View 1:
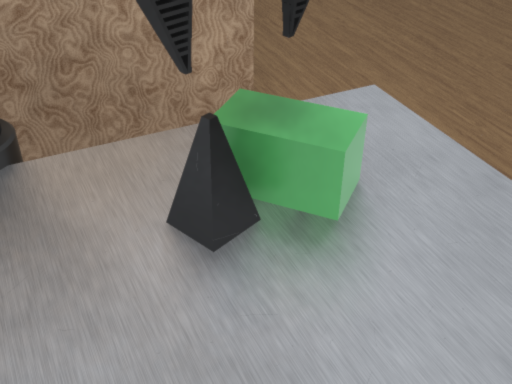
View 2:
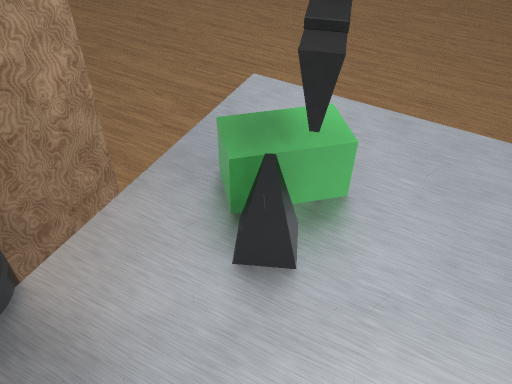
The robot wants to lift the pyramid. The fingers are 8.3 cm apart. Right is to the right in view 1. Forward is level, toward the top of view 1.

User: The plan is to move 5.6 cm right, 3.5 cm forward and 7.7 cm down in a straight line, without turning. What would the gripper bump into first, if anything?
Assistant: Nothing
